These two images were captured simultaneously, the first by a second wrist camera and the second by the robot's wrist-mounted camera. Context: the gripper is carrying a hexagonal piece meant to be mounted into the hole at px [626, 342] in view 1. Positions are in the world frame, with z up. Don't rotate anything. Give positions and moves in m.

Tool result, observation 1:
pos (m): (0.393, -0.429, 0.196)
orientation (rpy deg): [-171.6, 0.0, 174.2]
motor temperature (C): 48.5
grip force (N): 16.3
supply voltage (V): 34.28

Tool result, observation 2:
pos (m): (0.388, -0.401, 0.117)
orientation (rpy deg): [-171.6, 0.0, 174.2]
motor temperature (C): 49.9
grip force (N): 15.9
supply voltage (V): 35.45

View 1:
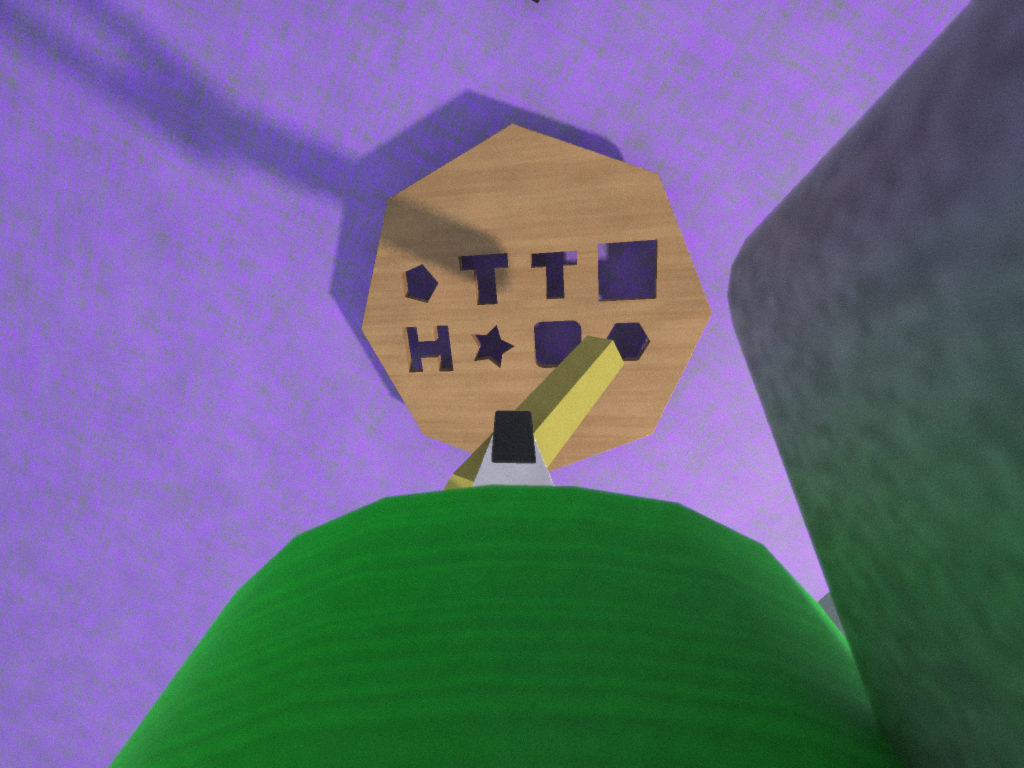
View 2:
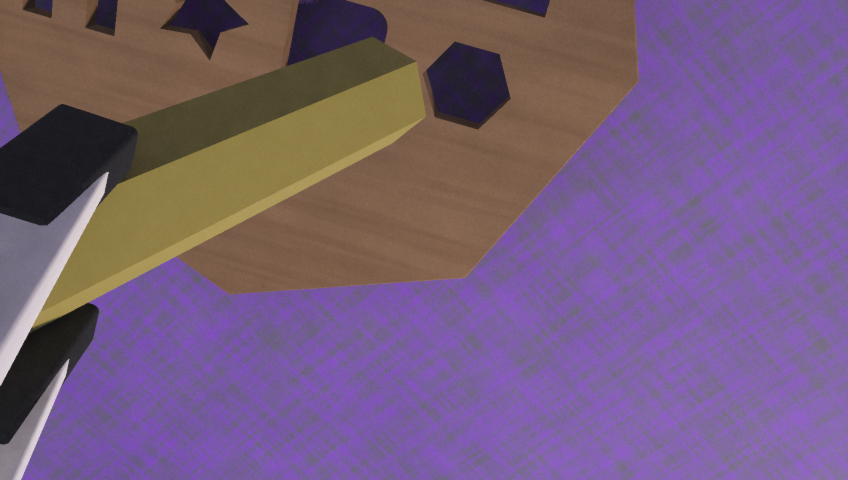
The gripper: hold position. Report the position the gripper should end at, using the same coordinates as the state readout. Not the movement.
(0.388, -0.401, 0.117)
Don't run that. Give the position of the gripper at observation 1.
(0.393, -0.429, 0.196)
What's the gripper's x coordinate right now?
0.388 m
